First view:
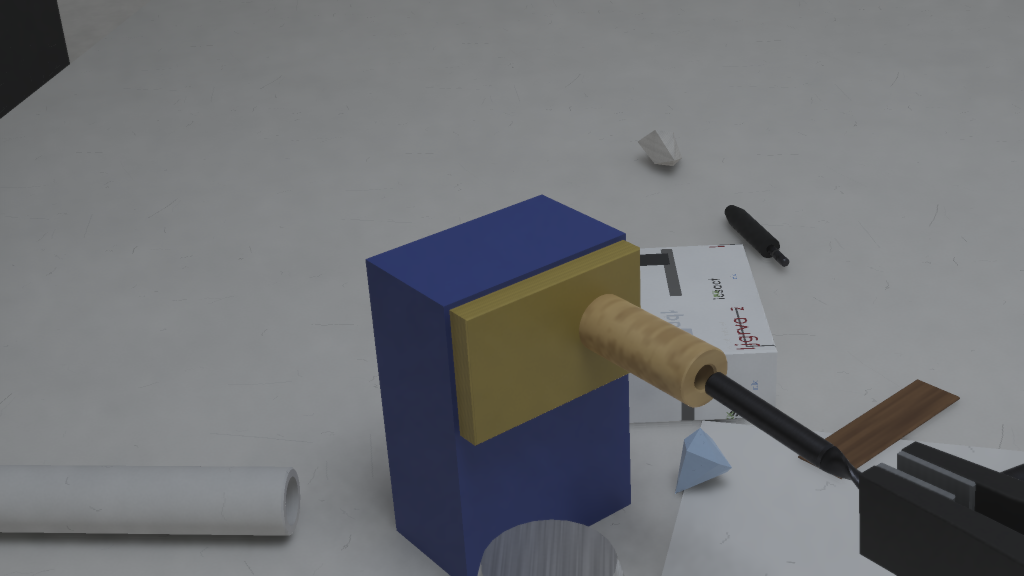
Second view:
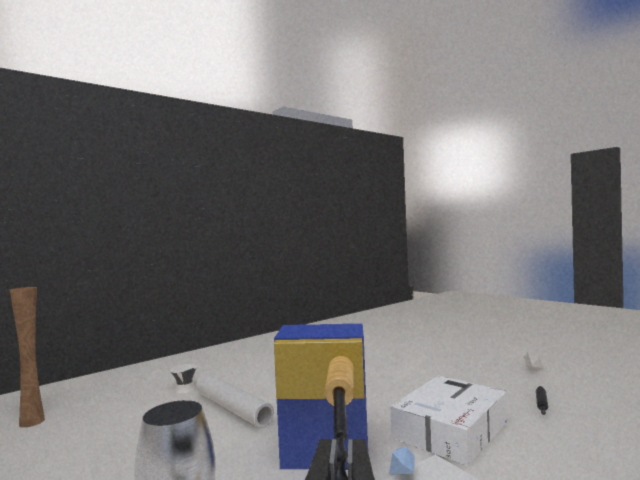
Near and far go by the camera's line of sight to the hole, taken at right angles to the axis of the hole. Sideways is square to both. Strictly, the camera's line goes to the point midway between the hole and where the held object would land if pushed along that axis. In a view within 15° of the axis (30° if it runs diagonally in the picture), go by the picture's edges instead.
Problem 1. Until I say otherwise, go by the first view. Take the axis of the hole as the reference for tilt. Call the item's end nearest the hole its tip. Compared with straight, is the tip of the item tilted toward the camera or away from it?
The tip is tilted 7° toward the camera.

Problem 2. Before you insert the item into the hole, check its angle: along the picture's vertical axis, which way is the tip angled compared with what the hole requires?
Up

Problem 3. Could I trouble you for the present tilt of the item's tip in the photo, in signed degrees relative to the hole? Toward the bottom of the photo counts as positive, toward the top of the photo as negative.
-4°

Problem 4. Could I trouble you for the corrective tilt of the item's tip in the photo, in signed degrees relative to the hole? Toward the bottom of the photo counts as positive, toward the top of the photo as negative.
+4°
